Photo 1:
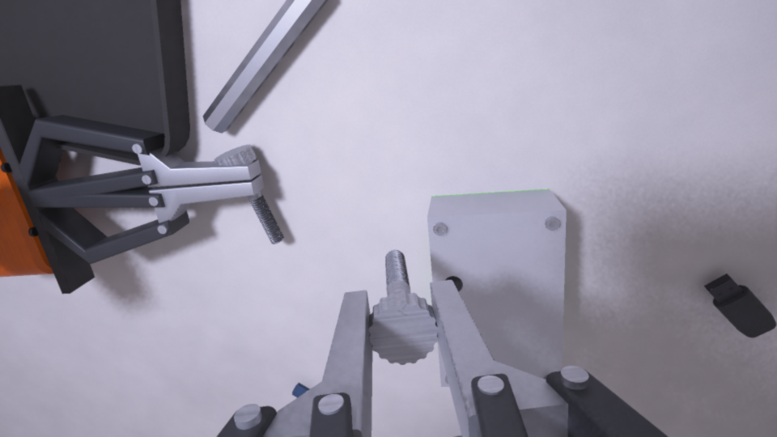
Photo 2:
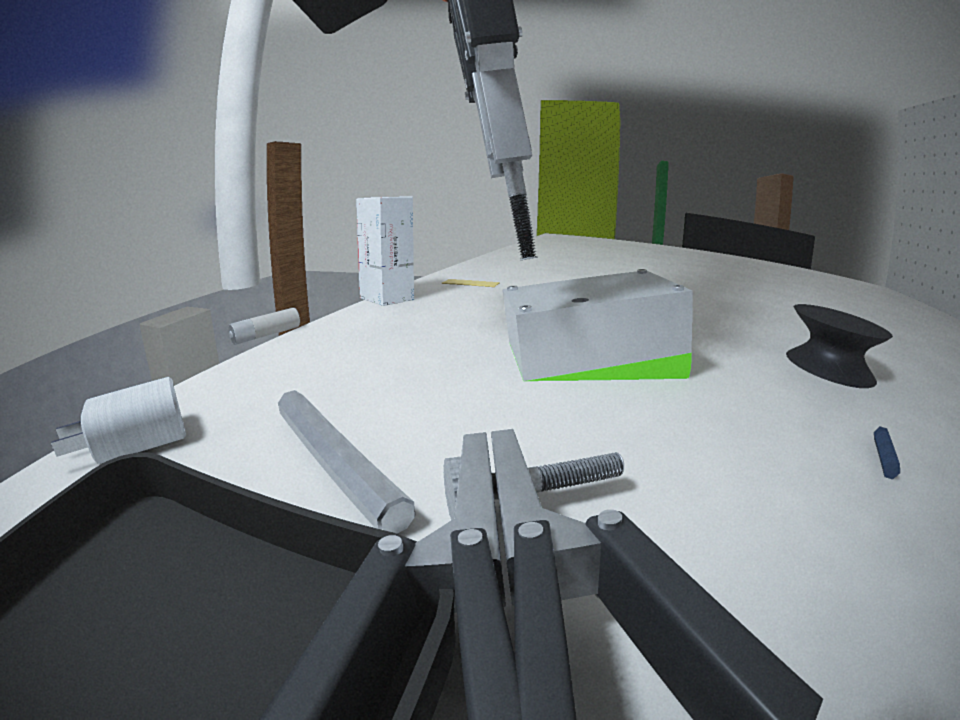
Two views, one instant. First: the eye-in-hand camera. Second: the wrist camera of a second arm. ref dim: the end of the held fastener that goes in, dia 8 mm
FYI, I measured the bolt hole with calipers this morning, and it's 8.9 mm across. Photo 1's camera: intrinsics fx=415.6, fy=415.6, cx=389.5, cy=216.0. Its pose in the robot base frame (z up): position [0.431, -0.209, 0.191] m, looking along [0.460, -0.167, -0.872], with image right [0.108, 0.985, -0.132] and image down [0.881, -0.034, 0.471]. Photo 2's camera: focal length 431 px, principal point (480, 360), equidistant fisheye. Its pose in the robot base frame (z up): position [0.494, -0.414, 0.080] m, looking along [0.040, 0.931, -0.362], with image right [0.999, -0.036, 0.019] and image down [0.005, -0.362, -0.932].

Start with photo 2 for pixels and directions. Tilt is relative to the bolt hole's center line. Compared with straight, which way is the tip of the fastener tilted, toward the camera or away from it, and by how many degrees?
Toward the camera, 10°

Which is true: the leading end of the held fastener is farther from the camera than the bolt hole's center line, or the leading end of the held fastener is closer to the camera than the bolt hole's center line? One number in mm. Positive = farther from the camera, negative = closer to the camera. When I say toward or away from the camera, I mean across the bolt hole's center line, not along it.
-26.0

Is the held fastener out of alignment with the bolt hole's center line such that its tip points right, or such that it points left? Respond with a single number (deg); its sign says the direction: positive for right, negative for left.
3

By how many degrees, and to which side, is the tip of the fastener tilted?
3° to the right
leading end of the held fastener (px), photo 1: (394, 258)
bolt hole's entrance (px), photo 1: (453, 284)
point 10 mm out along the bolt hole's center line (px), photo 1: (453, 295)
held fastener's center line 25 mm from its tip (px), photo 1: (398, 287)
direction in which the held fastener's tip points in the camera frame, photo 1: [-0.03, -0.29, 0.96]
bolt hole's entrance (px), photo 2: (580, 300)
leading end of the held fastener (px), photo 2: (528, 259)
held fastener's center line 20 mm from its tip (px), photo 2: (520, 213)
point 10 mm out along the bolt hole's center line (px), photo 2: (578, 280)
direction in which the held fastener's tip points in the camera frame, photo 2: [0.17, 0.97, 0.19]
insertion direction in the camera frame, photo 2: [0.14, 0.92, 0.37]
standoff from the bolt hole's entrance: 26.9 mm
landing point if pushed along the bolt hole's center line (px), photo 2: (535, 319)
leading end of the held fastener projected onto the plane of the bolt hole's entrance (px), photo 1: (403, 234)

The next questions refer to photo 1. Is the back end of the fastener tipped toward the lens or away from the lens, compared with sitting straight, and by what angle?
Toward the lens, 3°

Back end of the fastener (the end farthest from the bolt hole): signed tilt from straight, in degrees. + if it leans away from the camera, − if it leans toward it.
-3°
